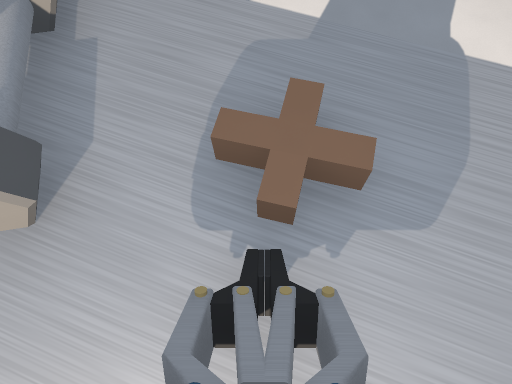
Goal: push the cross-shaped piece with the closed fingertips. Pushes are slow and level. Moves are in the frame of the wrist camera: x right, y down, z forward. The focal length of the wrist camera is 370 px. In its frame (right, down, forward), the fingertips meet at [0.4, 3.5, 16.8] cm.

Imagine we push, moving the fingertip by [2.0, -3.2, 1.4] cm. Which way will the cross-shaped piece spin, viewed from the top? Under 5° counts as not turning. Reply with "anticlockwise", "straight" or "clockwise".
anticlockwise

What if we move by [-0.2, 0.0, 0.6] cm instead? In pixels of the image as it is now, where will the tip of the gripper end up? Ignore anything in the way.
[258, 265]

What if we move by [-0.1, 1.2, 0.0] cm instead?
[262, 295]
